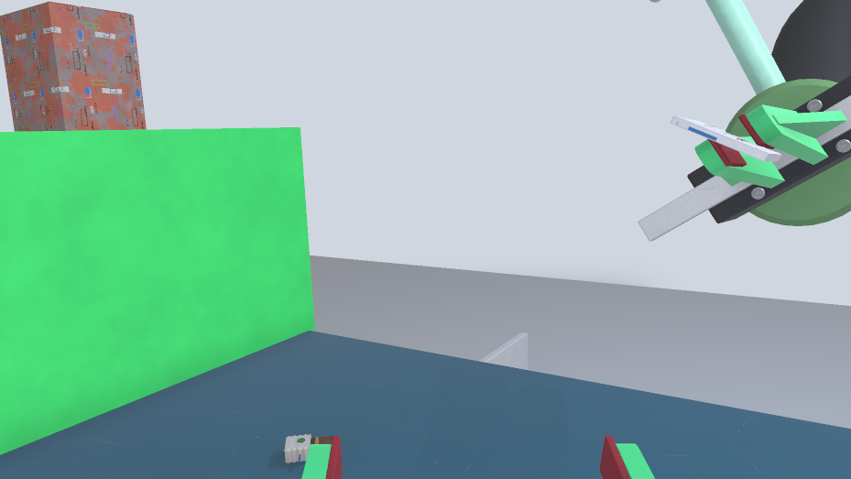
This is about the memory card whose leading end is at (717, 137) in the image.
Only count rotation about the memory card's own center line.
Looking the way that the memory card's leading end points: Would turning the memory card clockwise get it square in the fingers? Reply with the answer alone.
no
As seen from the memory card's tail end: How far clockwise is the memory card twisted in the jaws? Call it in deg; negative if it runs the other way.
32
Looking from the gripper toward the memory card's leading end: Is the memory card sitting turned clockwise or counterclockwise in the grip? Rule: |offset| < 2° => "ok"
clockwise
